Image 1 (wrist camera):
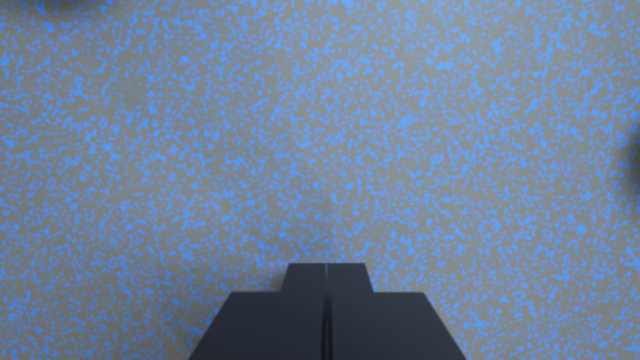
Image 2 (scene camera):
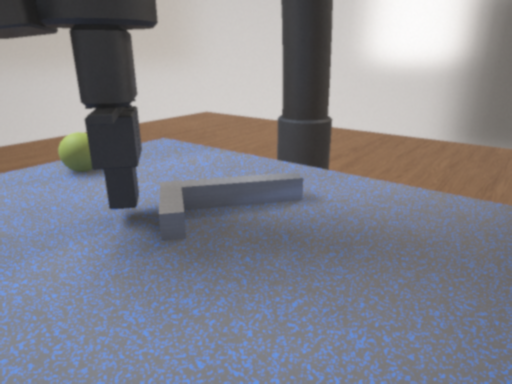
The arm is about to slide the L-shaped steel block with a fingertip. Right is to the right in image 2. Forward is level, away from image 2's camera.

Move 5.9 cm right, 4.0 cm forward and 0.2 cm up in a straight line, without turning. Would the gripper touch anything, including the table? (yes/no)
yes
